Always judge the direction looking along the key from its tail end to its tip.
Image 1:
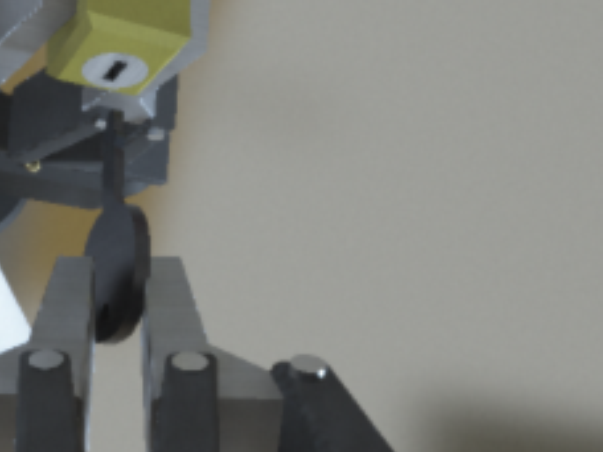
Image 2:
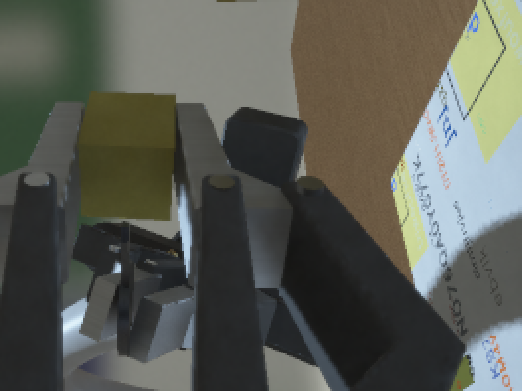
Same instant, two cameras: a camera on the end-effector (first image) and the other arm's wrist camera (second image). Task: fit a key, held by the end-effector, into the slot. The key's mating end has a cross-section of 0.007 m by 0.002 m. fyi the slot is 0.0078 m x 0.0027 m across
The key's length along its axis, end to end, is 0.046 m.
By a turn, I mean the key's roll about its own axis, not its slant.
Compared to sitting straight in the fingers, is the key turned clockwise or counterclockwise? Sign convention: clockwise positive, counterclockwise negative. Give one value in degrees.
23.9
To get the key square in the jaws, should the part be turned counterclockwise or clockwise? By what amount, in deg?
Counterclockwise, 23.9°
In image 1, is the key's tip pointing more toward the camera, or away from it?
Away
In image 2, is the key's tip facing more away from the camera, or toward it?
Toward
